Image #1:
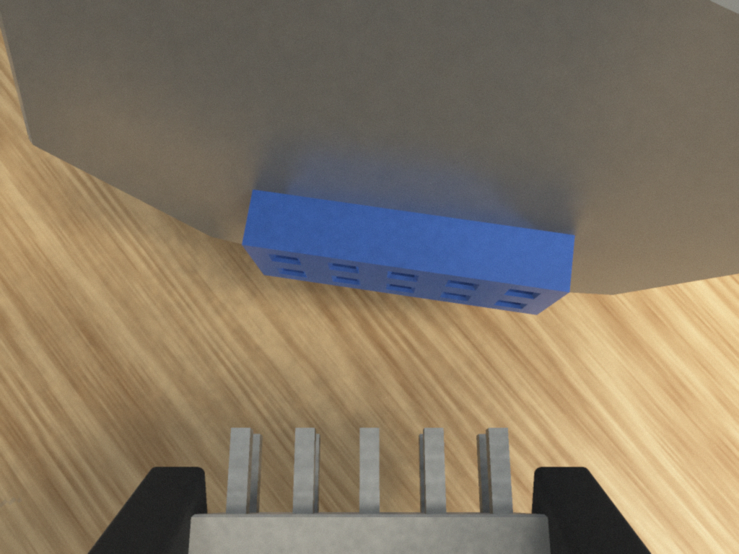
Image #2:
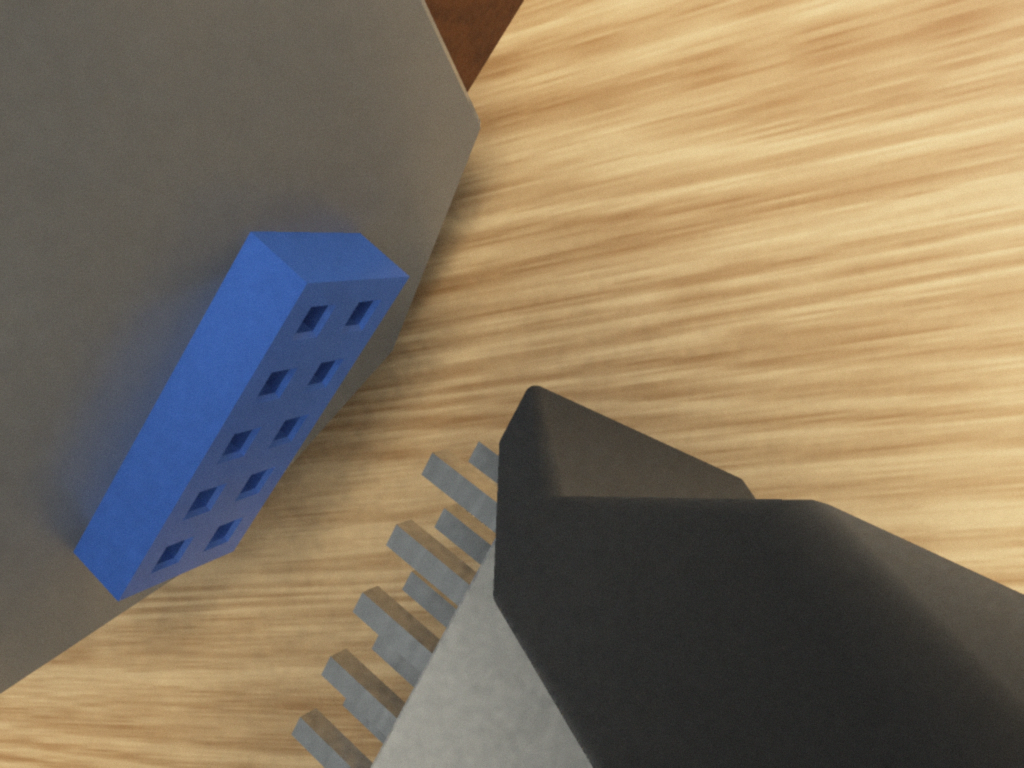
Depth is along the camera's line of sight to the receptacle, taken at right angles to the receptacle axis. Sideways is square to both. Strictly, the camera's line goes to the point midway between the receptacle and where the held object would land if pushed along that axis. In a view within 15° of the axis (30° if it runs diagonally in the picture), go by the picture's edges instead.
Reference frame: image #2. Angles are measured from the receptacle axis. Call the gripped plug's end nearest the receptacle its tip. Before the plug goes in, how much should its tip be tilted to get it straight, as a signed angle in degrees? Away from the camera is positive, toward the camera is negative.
-10°
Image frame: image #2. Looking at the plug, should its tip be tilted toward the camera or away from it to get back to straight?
toward
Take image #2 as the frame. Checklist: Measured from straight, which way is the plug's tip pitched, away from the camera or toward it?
The tip is pitched 10° away from the camera.
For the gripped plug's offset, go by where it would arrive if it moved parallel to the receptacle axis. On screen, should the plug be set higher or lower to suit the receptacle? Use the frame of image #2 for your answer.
higher
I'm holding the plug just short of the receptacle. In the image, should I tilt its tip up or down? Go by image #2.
Up
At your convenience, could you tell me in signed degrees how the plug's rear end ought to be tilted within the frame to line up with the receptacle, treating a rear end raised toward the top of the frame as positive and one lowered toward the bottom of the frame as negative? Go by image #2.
-4°
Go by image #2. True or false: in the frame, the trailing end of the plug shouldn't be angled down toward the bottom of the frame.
False
